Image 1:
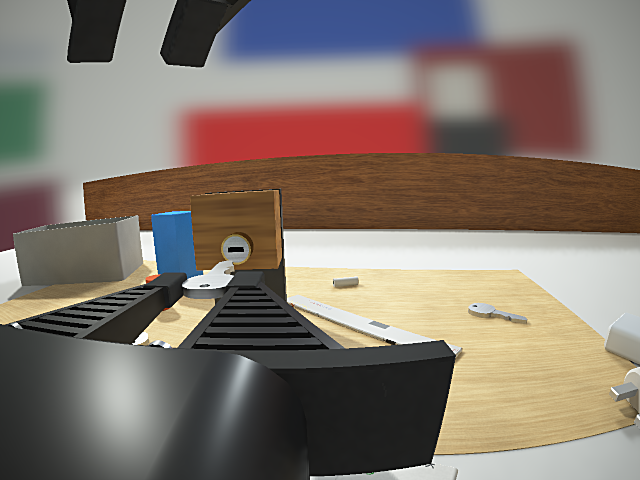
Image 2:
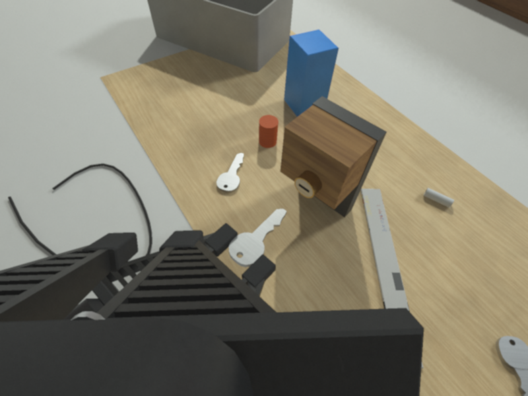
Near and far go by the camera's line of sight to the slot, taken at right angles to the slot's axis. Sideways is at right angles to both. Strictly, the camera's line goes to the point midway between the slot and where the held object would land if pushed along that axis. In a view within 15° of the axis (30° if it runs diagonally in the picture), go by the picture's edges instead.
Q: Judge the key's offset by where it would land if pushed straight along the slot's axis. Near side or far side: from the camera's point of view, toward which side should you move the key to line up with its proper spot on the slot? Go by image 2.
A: Near side

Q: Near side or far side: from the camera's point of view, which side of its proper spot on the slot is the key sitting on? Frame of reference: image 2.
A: Far side

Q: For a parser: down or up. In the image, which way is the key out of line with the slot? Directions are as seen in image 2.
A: down

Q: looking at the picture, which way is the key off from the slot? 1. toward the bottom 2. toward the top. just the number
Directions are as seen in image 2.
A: 1
